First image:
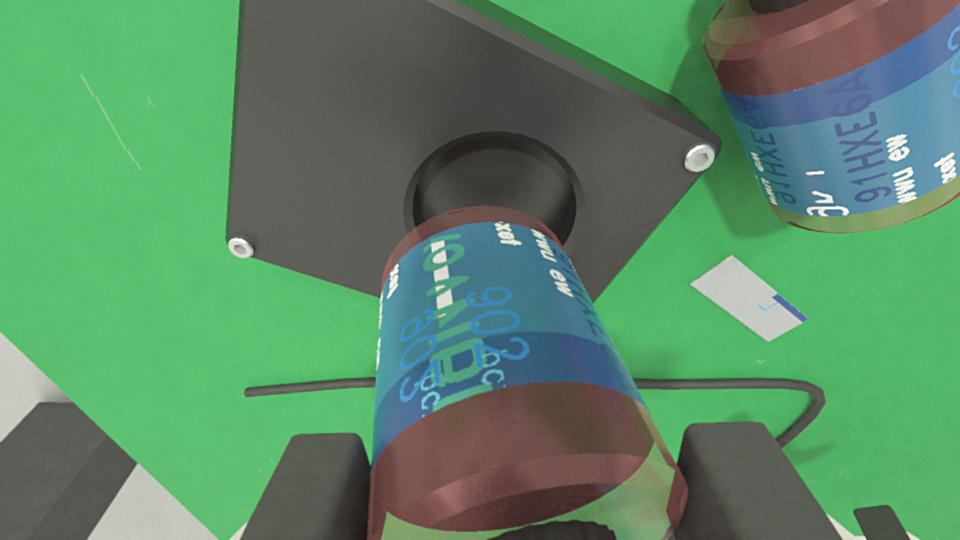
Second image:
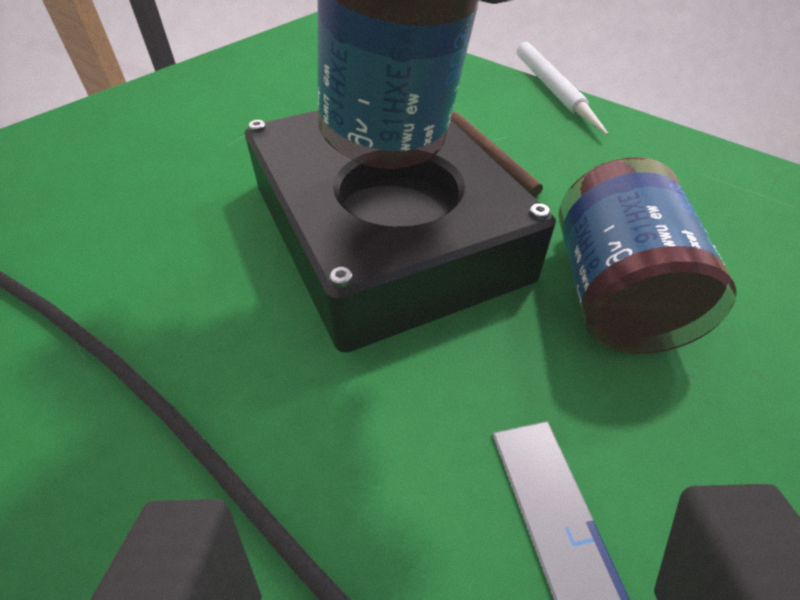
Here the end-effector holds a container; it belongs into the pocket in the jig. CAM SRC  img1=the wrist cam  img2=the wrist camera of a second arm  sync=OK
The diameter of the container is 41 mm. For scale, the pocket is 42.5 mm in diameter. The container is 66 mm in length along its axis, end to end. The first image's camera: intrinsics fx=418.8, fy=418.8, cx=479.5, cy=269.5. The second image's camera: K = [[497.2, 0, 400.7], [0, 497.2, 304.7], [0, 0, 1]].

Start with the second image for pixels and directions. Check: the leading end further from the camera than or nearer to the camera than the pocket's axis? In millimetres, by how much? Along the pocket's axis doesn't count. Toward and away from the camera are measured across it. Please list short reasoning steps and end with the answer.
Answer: The second image: leading end at (382,130), pocket at (399,183)
The first image: leading end at (475,281), pocket at (493,220)
Let g be the gap along the axis, d the offset away from the second image's camera, and s the offset to the right in the second image
s ≈ -5.4 mm
In the second image it looks 16.7 mm out along the axis: 0.82 g + 0.57 d + 0.01 s = 16.7
In the first image it looks 13.6 mm out along the axis: 0.53 g - 0.64 d - 0.55 s = 13.6
Solving: g = 20.3 mm, d = 0.2 mm
=> further, 0.2 mm

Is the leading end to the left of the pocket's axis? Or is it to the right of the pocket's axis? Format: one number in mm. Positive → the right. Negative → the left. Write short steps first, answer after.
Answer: Leading end at (382,130), pocket at (399,183)
Gap along the axis ≈ 20.3 mm
Pushed straight in, it lands at (383,183)
Its miss has a component of 15.2 px to the left
Scale that way ≈ 2.83 px/mm
Offset = 15.2 / 2.83 = 5.4 mm
=> -5.4

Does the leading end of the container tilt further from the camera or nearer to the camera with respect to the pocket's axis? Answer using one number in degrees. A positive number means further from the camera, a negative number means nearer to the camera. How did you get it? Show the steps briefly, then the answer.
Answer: If it were straight, the container would be seen about 61° from end-on
It's seen about 55° from end-on
Its back end leans 61 - 55 = 6° nearer to the camera, so its leading end points further from the camera
=> 6

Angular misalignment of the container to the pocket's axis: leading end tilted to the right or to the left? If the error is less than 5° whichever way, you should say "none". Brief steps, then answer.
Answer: Leading end at (382,130)
30 mm back along its center line: (393,36)
If it were straight, that would be at (379,30)
The difference has a component of 14.2 px to the right
At about 3.63 px/mm, that's 14.2 / 3.63 = 3.9 mm
Its back end leans asin(3.9 / 30) = 7° that way, so its leading end points to the left
=> left
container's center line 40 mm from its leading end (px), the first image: (512,451)
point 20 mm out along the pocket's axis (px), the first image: (494,269)
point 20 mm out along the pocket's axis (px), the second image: (398,131)
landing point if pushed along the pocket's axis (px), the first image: (478,231)

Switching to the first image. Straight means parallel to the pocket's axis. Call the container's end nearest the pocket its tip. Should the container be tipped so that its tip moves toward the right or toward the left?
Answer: Its tip should move toward the right.

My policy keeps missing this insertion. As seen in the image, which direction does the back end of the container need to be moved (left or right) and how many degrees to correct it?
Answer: Left, 10 degrees
